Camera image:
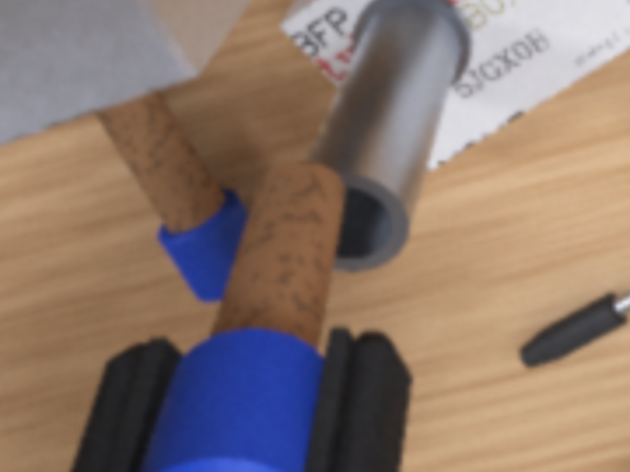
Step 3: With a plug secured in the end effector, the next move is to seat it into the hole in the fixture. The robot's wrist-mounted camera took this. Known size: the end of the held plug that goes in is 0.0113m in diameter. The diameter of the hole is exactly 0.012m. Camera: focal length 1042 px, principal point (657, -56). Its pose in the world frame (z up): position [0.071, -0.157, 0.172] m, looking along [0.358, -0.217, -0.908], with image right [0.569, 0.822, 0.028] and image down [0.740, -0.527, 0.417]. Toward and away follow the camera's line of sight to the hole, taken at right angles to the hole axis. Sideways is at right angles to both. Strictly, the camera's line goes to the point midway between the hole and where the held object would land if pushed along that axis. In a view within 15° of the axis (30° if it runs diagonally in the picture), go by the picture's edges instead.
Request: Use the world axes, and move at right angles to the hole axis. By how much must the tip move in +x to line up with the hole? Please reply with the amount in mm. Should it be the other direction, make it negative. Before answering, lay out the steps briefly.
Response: Move right ≈ 6.7 mm, along [0.86, 0.51, 0.00]
Move away from the camera ≈ 3.0 mm, along [0.51, -0.86, 0.00]
x: 6.7 × 0.86 + 3.0 × 0.51 = 7.3 mm
Final answer: 7.3

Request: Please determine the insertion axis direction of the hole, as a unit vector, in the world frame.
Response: [0.00, 0.00, -1.00]

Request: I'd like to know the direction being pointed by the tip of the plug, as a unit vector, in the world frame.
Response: [-0.09, -0.07, -0.99]

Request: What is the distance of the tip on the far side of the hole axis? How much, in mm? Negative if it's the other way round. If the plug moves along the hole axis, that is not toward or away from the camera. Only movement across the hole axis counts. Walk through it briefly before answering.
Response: Tip at (302, 194), hole at (346, 223)
Gap along the axis ≈ 0.7 mm
Pushed straight in, it lands at (303, 190)
Its miss has a component of 18.2 px towards the camera
Scale that way ≈ 6.1 px/mm
Offset = 18.2 / 6.1 = 3.0 mm
Final answer: -3.0

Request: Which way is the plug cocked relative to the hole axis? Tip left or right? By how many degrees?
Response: Left, 7°

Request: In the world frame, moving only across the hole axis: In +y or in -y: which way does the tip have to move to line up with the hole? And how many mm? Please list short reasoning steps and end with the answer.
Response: Move right ≈ 6.7 mm, along [0.86, 0.51, 0.00]
Move away from the camera ≈ 3.0 mm, along [0.51, -0.86, 0.00]
y: 6.7 × 0.51 + 3.0 × -0.86 = 0.8 mm
Final answer: +y, 0.8 mm

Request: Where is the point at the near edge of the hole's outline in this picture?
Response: (360, 189)

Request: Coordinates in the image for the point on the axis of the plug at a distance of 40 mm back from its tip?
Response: (233, 469)

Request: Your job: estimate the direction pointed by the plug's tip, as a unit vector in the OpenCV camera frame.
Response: [-0.14, -0.44, 0.89]

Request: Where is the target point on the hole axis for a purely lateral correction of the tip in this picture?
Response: (345, 227)

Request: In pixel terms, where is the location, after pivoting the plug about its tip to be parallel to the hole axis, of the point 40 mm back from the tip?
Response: (181, 464)
